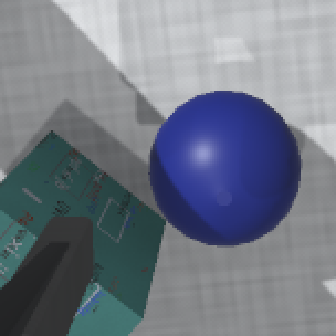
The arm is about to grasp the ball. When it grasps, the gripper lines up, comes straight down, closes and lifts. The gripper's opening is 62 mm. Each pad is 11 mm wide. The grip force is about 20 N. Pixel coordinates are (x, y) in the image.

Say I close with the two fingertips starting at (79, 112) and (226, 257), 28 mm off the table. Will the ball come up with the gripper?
No.
